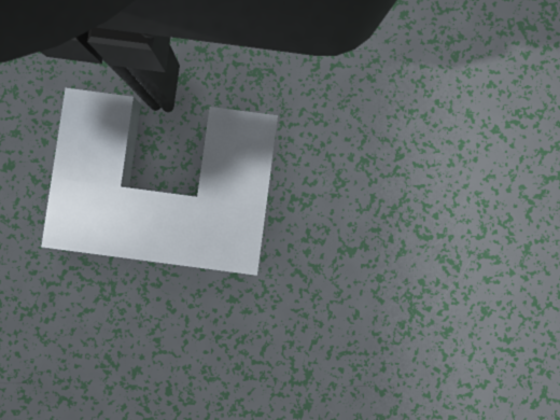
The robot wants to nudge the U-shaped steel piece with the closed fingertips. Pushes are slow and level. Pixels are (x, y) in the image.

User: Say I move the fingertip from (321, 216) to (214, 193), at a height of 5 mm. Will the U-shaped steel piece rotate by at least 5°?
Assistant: No.
